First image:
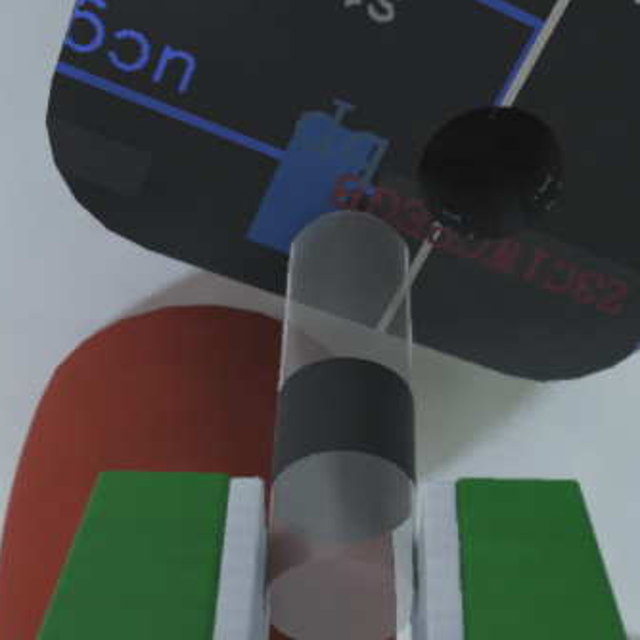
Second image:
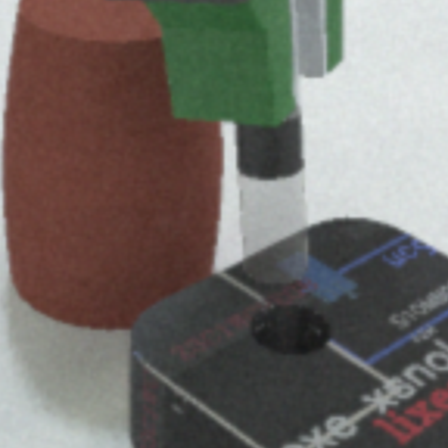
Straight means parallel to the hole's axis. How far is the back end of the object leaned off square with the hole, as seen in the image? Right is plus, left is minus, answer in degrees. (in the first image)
-7°

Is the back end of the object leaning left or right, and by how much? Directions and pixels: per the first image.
Left, 7°

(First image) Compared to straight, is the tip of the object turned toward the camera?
Yes

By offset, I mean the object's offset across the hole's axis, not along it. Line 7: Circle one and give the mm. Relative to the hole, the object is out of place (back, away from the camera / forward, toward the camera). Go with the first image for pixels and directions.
Back, away from the camera, 4 mm

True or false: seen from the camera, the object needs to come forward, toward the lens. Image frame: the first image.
True

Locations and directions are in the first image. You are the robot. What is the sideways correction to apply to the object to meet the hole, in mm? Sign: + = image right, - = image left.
+14 mm

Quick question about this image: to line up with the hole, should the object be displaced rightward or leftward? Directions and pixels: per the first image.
It should be displaced rightward.

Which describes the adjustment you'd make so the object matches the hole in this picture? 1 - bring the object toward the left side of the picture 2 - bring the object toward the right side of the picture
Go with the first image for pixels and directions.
2
